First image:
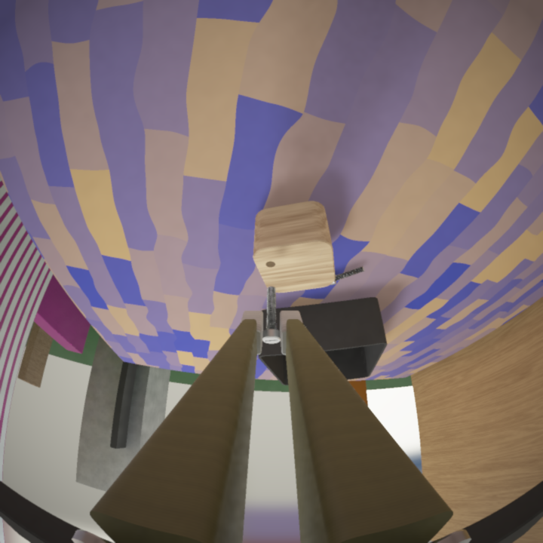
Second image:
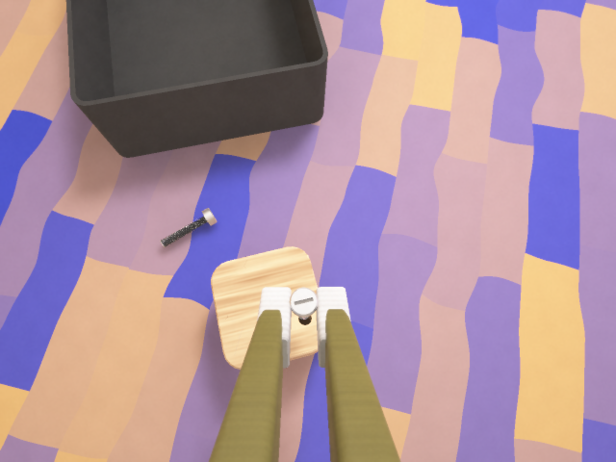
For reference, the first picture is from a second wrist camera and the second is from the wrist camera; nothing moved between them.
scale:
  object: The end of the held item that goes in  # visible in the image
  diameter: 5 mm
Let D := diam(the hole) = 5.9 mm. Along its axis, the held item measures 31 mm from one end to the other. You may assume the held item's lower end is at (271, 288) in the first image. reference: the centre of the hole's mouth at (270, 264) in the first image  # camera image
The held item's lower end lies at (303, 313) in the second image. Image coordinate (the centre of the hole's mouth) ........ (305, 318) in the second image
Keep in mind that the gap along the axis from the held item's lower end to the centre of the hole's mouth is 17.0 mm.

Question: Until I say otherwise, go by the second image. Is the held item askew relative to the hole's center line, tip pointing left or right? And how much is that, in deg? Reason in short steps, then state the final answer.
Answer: Tip at (303, 313)
30 mm back along its center line: (303, 301)
If it were straight, that would be at (303, 301)
The difference has a component of 0.0 px right
At about 3.0 px/mm, that's 0.0 / 3.0 = 0.0 mm
Its rear end leans asin(0.0 / 30) = 0° that way
So: 0 deg
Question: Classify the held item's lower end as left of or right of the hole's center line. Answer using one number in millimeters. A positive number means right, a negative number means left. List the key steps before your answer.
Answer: Tip at (303, 313), hole at (305, 318)
Gap along the axis ≈ 17.0 mm
Pushed straight in, it lands at (303, 318)
Its miss has a component of 1.3 px left
Scale that way ≈ 2.26 px/mm
Offset = 1.3 / 2.26 = 0.6 mm
So: -0.6
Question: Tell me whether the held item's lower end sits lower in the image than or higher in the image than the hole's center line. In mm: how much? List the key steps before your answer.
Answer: Tip at (303, 313), hole at (305, 318)
Gap along the axis ≈ 17.0 mm
Pushed straight in, it lands at (303, 318)
Its miss has a component of 0.0 px up in the image
Scale that way ≈ 2.3 px/mm
Offset = 0.0 / 2.3 = 0.0 mm
So: 0.0 mm
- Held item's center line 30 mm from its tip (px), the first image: (271, 338)
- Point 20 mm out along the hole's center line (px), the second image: (305, 312)
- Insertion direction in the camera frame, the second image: [-0.01, 0.32, 0.95]
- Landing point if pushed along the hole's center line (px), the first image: (271, 264)
